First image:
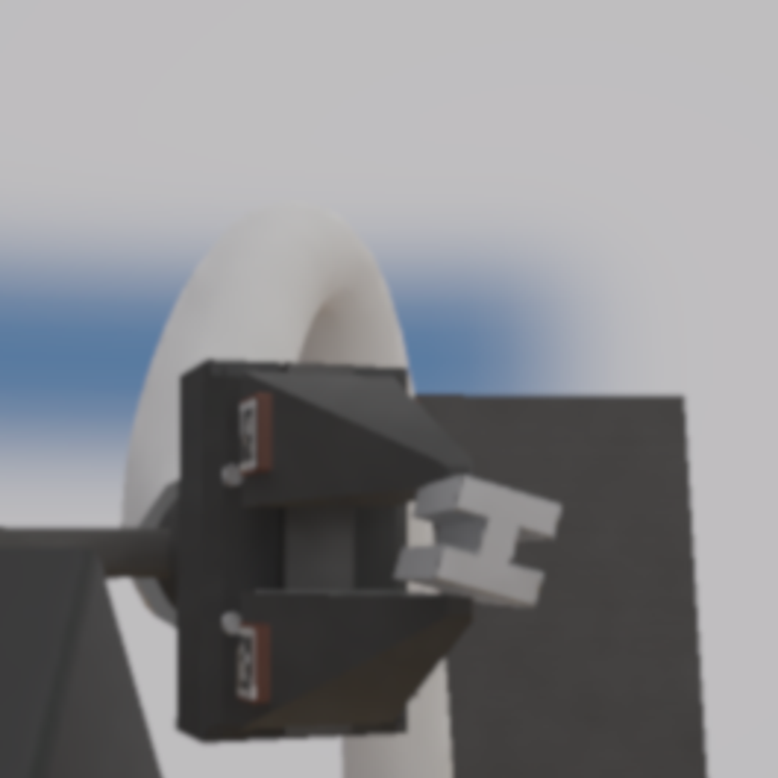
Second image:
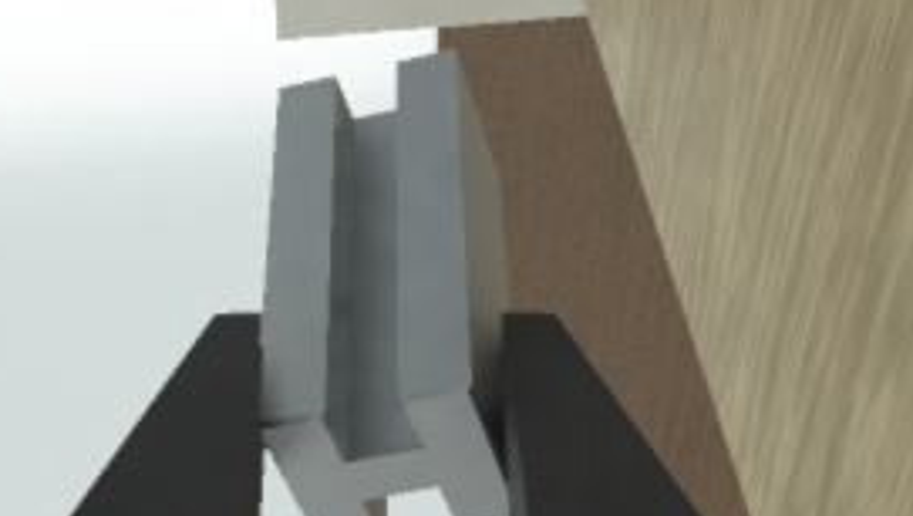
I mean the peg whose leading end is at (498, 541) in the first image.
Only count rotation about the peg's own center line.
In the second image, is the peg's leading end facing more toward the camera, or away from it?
Away

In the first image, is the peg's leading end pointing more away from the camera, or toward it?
Toward

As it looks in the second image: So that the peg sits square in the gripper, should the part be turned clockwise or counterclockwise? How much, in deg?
16° clockwise
